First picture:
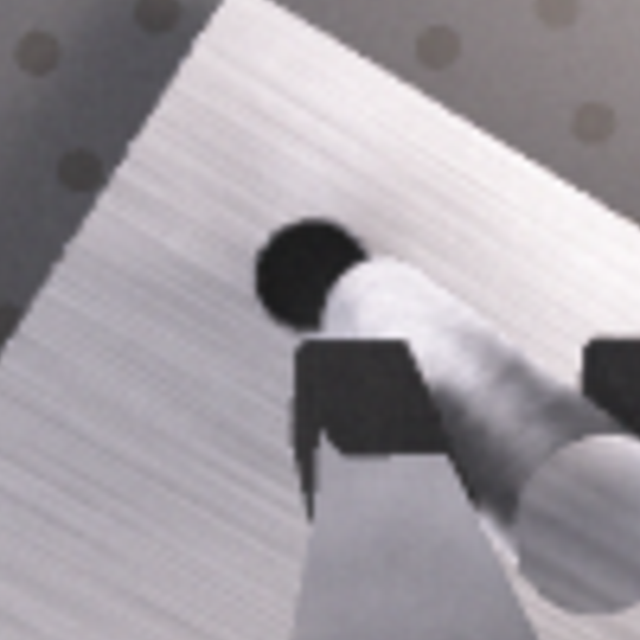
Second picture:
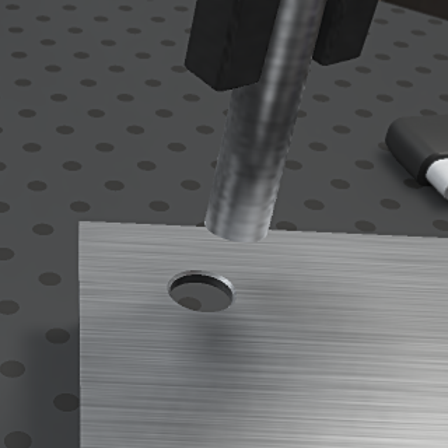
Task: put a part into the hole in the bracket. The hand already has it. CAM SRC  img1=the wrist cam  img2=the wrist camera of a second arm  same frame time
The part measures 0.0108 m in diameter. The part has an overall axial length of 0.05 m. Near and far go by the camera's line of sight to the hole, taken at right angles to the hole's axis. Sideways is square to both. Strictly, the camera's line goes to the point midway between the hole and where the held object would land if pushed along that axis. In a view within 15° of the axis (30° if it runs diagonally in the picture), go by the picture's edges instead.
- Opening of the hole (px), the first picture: (313, 279)
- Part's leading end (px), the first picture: (382, 318)
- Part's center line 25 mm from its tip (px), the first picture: (468, 399)
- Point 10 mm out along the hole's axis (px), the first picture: (325, 311)
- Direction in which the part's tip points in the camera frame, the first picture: [-0.14, -0.08, 0.99]
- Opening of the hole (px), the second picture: (201, 290)
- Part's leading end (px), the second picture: (235, 227)
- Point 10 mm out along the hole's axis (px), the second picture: (210, 243)
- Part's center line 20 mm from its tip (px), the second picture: (262, 114)
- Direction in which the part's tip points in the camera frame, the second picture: [-0.09, 0.81, 0.58]
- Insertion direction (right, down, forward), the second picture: [-0.04, 0.74, 0.67]
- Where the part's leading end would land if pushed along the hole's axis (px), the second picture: (224, 283)
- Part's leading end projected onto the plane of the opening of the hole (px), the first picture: (363, 280)
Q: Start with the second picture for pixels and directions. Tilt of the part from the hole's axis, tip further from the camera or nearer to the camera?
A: Nearer
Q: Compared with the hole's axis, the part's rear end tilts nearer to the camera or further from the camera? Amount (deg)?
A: 7 deg further
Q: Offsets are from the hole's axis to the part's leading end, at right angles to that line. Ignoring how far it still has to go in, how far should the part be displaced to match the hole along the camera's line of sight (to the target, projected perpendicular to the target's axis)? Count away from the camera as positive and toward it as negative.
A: -3 mm
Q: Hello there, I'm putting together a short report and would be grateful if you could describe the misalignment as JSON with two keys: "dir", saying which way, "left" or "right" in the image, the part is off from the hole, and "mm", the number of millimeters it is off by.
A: {"dir": "right", "mm": 4}
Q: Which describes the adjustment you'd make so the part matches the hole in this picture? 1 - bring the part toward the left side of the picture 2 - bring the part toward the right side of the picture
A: 1
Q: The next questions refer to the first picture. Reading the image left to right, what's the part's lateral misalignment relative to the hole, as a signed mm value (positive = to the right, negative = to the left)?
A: +4 mm
